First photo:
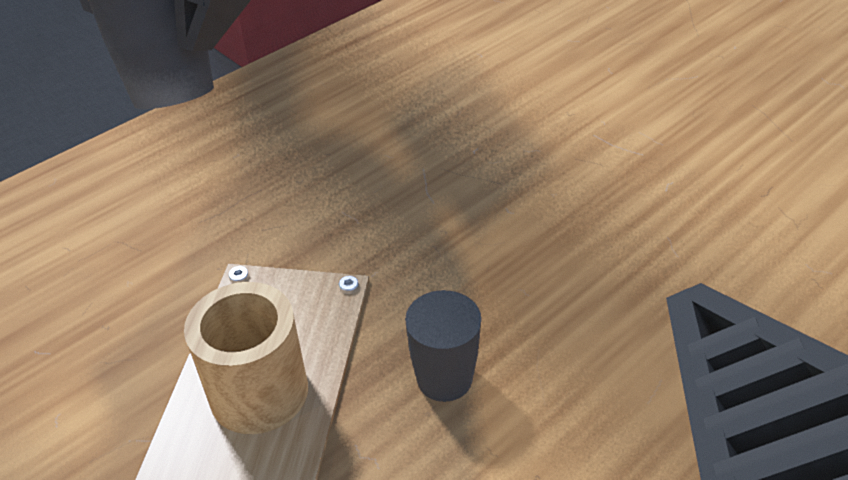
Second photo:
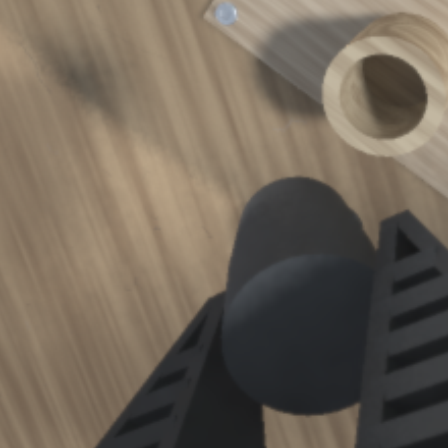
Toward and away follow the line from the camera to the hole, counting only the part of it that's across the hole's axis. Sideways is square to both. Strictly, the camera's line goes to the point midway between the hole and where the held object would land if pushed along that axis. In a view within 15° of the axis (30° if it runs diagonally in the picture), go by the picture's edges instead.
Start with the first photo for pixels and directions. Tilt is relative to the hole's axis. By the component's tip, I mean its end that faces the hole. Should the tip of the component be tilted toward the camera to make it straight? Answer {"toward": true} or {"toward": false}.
{"toward": false}
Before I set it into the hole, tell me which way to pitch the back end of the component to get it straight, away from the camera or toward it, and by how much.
Toward the camera by 21°
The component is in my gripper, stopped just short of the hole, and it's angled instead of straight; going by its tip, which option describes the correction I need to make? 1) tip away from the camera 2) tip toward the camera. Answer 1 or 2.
1
